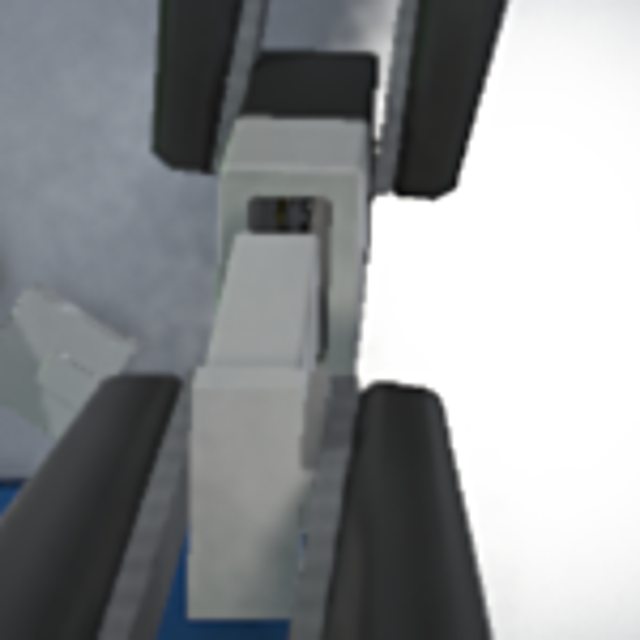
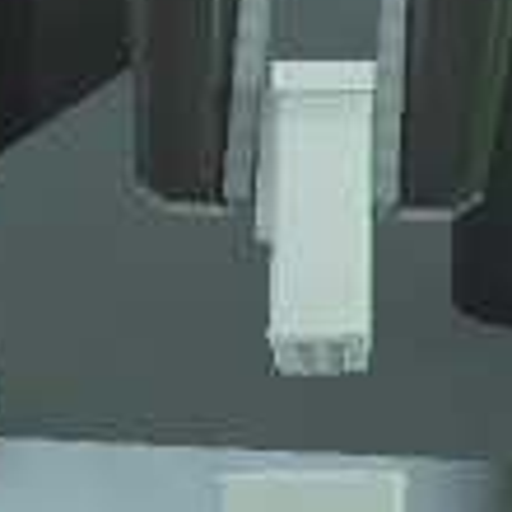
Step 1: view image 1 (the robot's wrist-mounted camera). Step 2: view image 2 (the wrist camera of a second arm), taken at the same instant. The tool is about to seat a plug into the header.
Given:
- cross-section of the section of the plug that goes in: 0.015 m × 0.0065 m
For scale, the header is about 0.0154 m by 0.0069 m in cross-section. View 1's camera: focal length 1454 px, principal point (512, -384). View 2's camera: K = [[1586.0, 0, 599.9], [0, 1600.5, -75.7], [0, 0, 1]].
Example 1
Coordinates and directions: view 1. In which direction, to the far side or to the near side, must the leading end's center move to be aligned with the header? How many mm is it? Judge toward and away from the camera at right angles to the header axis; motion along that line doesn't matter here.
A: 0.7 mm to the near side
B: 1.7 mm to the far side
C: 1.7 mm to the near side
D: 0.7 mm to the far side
B
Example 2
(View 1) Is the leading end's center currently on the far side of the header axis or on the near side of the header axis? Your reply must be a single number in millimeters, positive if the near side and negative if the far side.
1.7
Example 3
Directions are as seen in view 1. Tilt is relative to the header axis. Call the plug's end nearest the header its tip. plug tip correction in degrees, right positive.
2
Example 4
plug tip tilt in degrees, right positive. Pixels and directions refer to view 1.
-2
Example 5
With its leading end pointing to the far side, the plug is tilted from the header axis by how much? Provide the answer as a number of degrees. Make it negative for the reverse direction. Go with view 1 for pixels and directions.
-2
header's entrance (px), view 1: (287, 284)
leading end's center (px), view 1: (275, 321)
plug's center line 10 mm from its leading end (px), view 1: (260, 412)
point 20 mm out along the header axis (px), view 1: (252, 451)
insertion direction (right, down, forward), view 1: [-0.03, -0.12, 0.99]
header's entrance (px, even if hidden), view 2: (316, 480)
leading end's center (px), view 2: (321, 357)
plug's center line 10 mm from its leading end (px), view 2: (324, 213)
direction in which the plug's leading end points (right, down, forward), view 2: [0.05, 0.92, -0.39]
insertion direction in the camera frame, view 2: [0.02, 0.93, -0.37]
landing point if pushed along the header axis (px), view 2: (316, 478)
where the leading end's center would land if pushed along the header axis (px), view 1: (287, 264)
